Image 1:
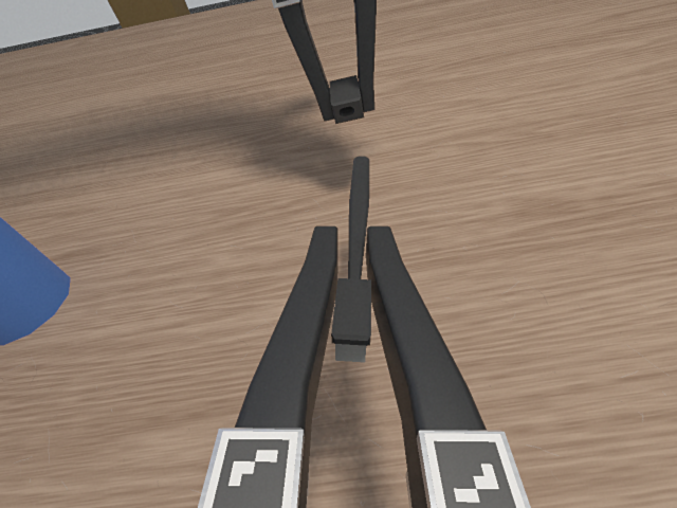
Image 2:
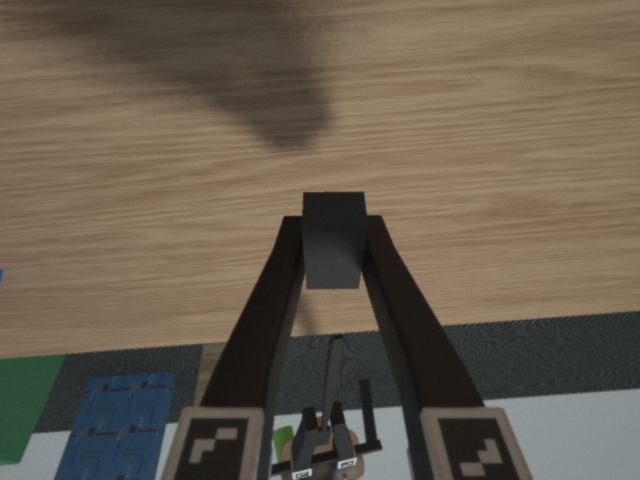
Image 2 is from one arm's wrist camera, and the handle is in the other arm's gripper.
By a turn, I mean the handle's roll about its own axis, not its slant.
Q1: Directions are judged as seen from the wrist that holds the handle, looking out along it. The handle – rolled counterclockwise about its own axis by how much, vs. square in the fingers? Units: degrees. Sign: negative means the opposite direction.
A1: 0
